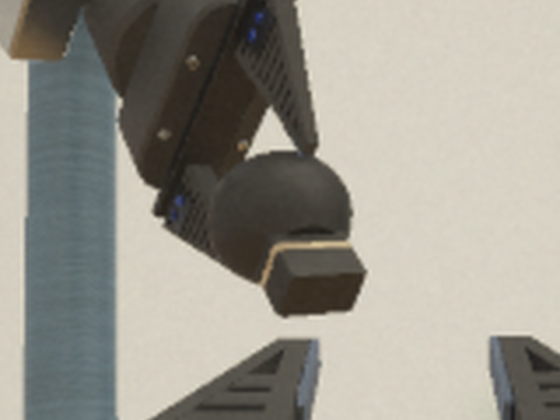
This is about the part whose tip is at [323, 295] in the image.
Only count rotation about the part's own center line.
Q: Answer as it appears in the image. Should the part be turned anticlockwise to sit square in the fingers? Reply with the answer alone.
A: No
